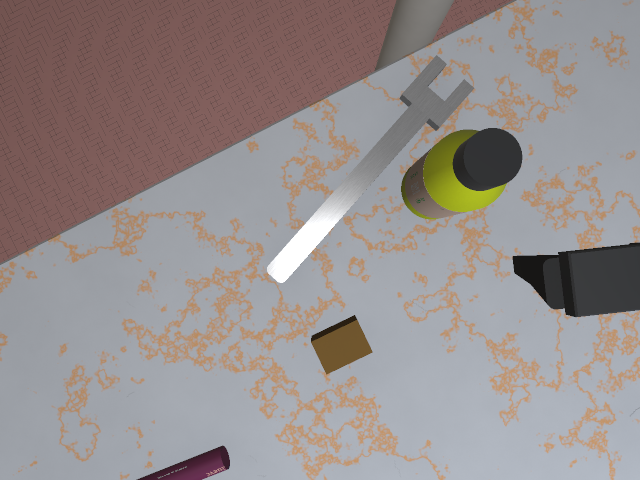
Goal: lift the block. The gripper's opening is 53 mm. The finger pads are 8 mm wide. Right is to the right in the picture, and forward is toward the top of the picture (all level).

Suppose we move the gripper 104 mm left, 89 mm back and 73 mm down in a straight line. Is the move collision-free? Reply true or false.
true
